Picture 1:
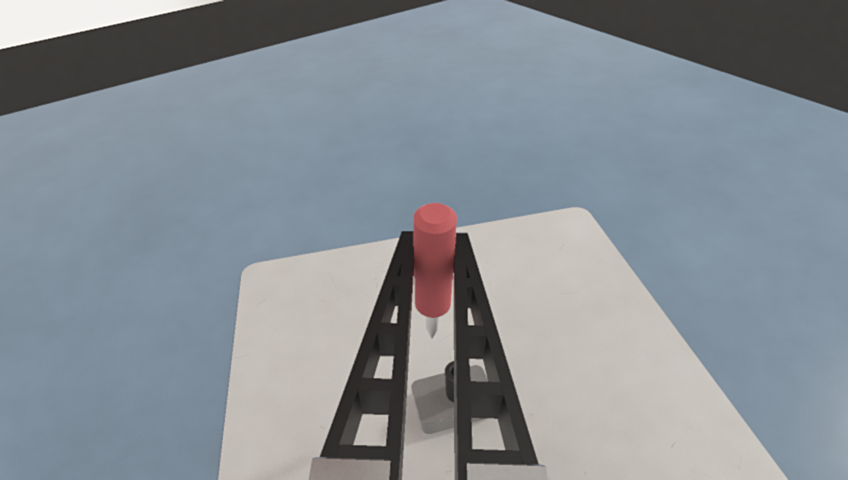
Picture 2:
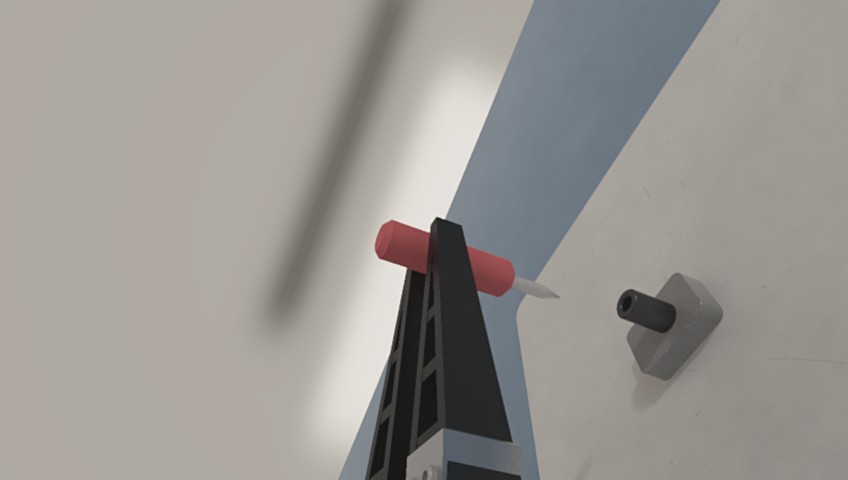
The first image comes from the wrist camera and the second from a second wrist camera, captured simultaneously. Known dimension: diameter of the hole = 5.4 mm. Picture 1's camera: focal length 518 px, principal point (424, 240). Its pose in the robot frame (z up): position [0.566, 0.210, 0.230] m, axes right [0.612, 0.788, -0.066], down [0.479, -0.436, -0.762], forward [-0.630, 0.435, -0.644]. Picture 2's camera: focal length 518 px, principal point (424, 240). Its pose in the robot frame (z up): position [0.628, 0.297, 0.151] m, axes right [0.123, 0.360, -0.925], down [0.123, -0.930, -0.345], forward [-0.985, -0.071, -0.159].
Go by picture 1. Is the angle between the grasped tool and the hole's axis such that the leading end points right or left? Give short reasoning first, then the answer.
Leading end at (431, 337)
50 mm back along its center line: (434, 251)
If it were straight, that would be at (423, 238)
The difference has a component of 10.4 px right
At about 3.13 px/mm, that's 10.4 / 3.13 = 3.3 mm
Its back end leans asin(3.3 / 50) = 4° that way, so its leading end points left
Answer: Left
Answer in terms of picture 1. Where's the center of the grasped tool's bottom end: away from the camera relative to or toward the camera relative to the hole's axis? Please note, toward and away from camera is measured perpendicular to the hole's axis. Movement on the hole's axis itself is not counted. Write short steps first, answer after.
Picture 1: leading end at (431, 337), hole at (457, 370)
Picture 2: leading end at (559, 297), hole at (625, 303)
Let g be the gap along the axis, d the offset away from picture 1's camera, and s the offset to the right in picture 1
s ≈ -9.3 mm
In picture 1 it looks 12.3 mm out along the axis: 0.58 g + 0.81 d + 0.03 s = 12.3
In picture 2 it looks 20.4 mm out along the axis: 0.85 g + 0.4 d - 0.33 s = 20.4
Solving: g = 19.7 mm, d = 1.4 mm
Answer: Away
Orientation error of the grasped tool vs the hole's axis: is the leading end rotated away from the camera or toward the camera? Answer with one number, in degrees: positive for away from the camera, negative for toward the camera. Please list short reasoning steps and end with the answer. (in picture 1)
Leading end at (431, 337)
50 mm back along its center line: (434, 251)
If it were straight, that would be at (423, 238)
The difference has a component of 11.9 px toward the camera
At about 2.04 px/mm, that's 11.9 / 2.04 = 5.8 mm
Its back end leans asin(5.8 / 50) = 7° that way, so its leading end points away from the camera
Answer: +7
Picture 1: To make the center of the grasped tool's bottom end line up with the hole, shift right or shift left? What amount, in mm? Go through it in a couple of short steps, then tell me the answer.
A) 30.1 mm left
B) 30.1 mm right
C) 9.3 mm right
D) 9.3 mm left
Leading end at (431, 337), hole at (457, 370)
Gap along the axis ≈ 19.5 mm
Pushed straight in, it lands at (434, 368)
Its miss has a component of 22.7 px left
Scale that way ≈ 2.45 px/mm
Offset = 22.7 / 2.45 = 9.3 mm
Answer: C
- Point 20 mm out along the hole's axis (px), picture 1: (456, 338)
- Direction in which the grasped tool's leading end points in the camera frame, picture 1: [0.00, 0.68, 0.73]
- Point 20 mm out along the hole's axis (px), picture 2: (573, 283)
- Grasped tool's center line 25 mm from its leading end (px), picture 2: (496, 276)
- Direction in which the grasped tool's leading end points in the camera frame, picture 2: [0.91, 0.31, 0.29]
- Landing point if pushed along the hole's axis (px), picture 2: (608, 315)
